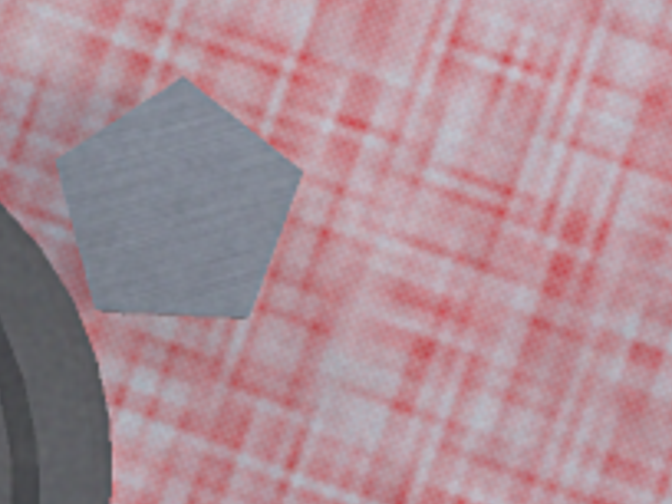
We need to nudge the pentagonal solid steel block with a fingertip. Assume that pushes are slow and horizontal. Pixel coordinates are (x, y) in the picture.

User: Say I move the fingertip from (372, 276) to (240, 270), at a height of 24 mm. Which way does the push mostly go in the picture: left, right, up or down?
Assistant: left

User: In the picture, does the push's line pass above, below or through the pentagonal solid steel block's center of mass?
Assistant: Below it

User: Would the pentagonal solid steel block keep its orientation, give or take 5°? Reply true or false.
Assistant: false
